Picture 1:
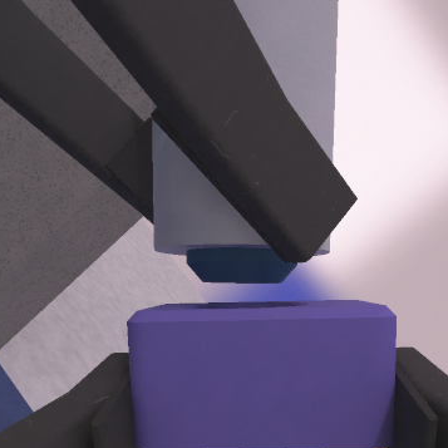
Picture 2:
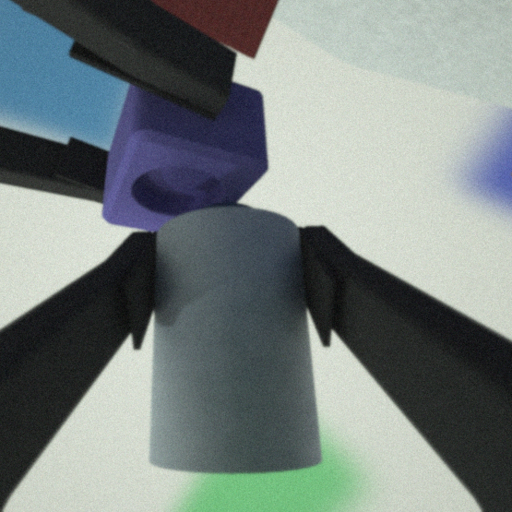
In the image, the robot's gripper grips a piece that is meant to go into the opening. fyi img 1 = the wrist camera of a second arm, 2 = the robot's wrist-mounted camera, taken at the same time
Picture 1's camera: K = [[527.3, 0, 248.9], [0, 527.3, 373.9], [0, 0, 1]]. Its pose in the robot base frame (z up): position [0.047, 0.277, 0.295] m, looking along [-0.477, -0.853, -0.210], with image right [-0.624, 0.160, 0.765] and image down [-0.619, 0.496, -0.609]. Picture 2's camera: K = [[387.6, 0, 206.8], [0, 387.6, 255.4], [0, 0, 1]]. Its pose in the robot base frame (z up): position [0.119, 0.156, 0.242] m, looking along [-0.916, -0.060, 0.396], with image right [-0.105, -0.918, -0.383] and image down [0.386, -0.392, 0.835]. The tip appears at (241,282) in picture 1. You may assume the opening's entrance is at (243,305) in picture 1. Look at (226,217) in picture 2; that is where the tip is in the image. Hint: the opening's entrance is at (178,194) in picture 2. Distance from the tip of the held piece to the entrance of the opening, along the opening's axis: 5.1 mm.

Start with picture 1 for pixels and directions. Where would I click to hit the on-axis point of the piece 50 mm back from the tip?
(243,76)
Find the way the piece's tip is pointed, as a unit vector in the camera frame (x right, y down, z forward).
[-0.01, 0.99, 0.15]
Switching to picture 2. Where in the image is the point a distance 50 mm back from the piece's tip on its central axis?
(231,377)
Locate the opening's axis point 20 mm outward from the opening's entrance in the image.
(177,252)
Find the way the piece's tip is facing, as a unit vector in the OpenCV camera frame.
[-0.01, -0.94, 0.34]
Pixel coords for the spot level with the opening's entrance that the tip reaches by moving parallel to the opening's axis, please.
(226,203)
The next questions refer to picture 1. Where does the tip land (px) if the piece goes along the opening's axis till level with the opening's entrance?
(242,302)
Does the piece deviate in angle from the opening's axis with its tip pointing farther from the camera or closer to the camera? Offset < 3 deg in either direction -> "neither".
neither
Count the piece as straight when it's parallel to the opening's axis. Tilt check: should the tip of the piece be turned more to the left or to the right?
right
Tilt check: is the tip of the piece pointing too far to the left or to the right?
left
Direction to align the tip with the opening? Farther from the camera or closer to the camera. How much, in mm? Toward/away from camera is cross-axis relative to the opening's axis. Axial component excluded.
closer, 16.4 mm
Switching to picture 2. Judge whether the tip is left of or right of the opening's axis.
right
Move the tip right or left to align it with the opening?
left
